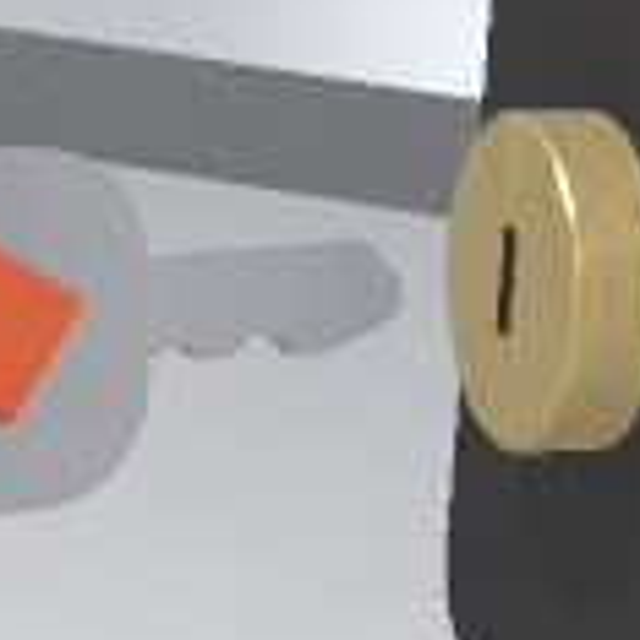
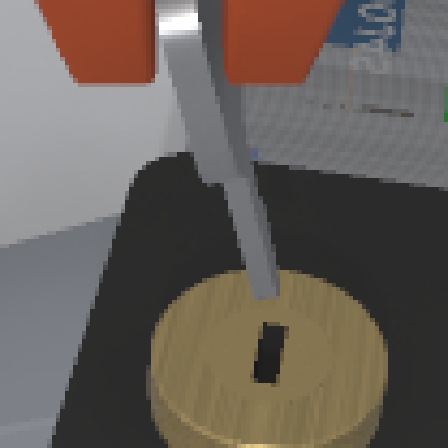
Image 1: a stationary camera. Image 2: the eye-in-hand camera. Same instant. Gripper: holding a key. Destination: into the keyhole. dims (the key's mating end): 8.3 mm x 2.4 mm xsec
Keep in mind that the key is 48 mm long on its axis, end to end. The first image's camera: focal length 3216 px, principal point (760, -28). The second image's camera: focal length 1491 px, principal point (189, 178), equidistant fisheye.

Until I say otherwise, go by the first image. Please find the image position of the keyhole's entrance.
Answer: (507, 281)
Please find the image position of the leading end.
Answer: (394, 293)
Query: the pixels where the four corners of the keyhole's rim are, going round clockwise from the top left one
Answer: (504, 222), (518, 231), (509, 340), (495, 330)
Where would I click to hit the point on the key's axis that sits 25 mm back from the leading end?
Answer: (104, 320)
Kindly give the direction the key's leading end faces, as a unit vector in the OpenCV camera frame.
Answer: [0.76, -0.01, 0.65]
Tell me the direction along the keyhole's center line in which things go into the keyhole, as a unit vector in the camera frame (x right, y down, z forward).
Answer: [0.89, 0.02, 0.45]
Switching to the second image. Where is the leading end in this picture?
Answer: (269, 289)
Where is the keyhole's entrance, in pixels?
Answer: (269, 353)
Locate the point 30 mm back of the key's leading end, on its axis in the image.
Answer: (211, 68)
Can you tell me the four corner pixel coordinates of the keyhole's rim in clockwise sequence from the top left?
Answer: (263, 322), (287, 326), (276, 385), (251, 381)
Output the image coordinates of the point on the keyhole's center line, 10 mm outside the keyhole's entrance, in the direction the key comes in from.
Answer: (275, 291)
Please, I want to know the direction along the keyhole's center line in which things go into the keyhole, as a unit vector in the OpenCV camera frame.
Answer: [-0.02, 0.74, 0.68]
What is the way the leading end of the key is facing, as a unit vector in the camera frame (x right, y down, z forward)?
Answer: [0.22, 0.74, 0.64]
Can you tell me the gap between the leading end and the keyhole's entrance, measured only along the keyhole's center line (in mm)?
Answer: 9.6 mm
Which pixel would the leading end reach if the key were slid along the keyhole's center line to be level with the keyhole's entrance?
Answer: (264, 348)
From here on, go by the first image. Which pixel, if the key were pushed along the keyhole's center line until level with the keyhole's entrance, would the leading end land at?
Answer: (510, 289)
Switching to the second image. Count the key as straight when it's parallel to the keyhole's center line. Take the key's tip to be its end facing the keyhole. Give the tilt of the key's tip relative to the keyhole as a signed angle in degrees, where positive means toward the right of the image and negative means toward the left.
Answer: +14°
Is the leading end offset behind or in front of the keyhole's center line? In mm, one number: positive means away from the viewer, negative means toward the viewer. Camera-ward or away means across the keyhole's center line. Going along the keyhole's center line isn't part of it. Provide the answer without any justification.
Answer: 0.6
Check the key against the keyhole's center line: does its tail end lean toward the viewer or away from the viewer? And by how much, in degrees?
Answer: 0°
